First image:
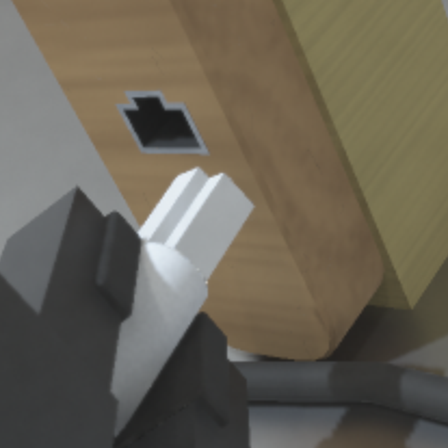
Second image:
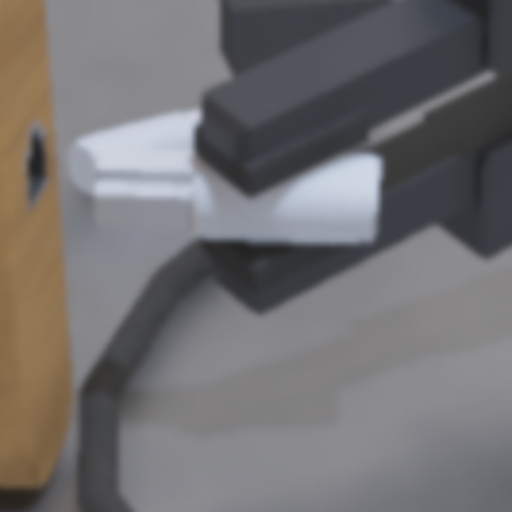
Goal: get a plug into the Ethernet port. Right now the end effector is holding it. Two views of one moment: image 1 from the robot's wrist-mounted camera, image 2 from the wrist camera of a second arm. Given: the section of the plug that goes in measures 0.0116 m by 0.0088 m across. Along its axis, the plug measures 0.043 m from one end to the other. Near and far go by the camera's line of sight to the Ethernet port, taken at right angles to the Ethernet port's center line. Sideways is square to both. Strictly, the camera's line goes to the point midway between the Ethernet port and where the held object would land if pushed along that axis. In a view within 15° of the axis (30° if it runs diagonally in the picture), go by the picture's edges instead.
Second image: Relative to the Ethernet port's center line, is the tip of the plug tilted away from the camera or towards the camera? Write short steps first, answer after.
If it were straight, the plug would be seen about 79° from end-on
It's seen about 84° from end-on
Its back end leans 84 - 79 = 5° away from the camera, so its tip points towards the camera
So: Towards

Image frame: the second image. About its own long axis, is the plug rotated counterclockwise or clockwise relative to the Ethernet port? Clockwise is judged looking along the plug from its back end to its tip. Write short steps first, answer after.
Across its tip, its midline runs from [97, 164] to [99, 209]
Matched to the Ethernet port, that would run from [99, 160] to [98, 214]
So it's rolled about 18° counterclockwise
So: Counterclockwise

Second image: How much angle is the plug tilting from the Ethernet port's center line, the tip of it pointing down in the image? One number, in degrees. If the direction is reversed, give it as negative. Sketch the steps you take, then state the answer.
Tip at [98, 187]
30 mm back along its center line: [292, 195]
If it were straight, that would be at [292, 188]
The difference has a component of 7.6 px down in the image
At about 6.63 px/mm, that's 7.6 / 6.63 = 1.1 mm
Its back end leans asin(1.1 / 30) = 2° that way, so its tip points up in the image
So: -2

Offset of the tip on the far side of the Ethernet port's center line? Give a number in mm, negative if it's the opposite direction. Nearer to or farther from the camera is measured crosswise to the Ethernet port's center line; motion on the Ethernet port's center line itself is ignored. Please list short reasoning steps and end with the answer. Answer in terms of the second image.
The second image: tip at [98, 187], Ethernet port at [37, 169]
The first image: tip at [214, 198], Ethernet port at [162, 128]
Let g be the gap along the axis, d the offset away from the second image's camera, and s the offset downward in the second image
s ≈ 2.7 mm
In the second image it looks 9.6 mm out along the axis: 0.97 g + 0.23 d = 9.6
In the first image it looks 11.9 mm across the axis (right is positive): 0.78 d + 0.63 s = 11.9
Solving: g = 6.8 mm, d = 13.1 mm
So: 13.1
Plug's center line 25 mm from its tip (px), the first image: [127, 328]
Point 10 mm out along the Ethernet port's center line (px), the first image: [123, 171]
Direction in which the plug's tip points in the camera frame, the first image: [0.45, -0.74, 0.50]
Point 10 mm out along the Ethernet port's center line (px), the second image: [102, 169]
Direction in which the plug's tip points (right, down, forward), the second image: [-0.99, -0.06, 0.11]
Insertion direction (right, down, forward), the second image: [-0.98, -0.04, 0.20]
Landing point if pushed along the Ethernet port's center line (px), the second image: [56, 187]
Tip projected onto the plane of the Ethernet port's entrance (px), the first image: [239, 168]

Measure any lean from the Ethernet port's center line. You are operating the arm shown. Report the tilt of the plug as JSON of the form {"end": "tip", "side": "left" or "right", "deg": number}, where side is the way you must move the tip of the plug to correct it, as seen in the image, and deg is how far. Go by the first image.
{"end": "tip", "side": "right", "deg": 5}

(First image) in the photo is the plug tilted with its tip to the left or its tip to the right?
left
